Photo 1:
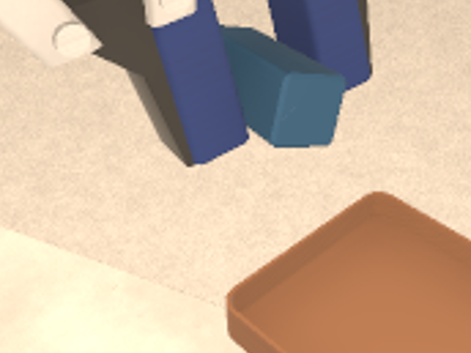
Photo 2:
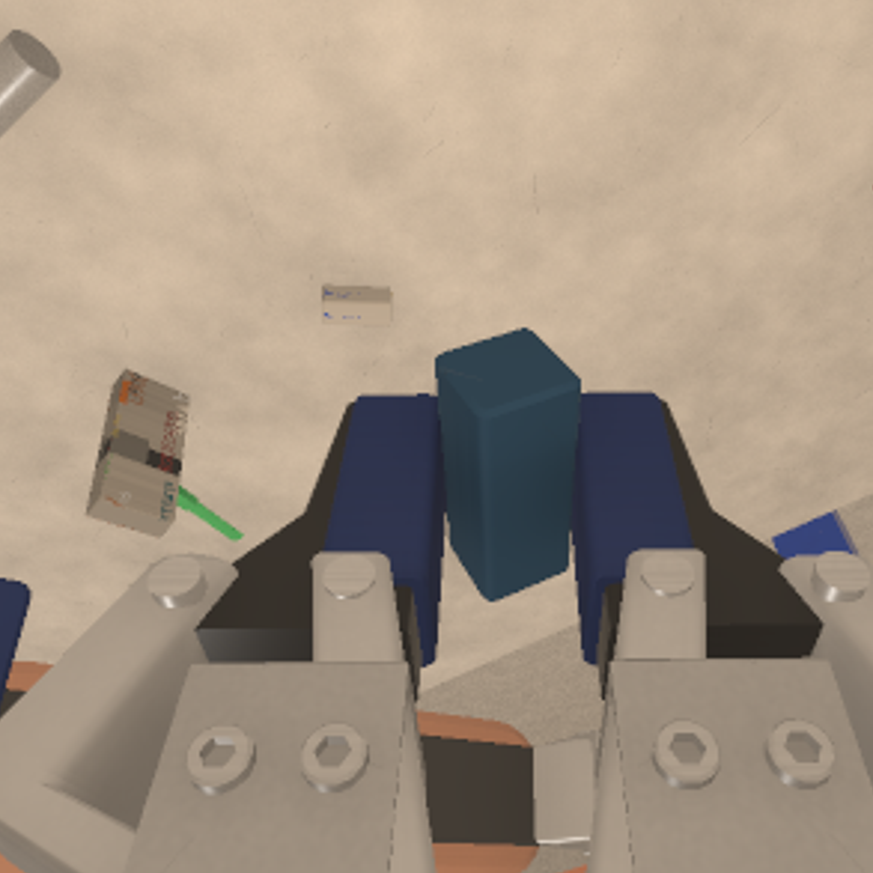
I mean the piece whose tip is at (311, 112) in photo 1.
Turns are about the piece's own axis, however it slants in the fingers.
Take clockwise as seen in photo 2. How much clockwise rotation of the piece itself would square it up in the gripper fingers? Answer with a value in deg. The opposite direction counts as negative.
+28
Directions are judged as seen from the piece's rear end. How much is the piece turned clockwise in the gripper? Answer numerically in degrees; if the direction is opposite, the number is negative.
-28
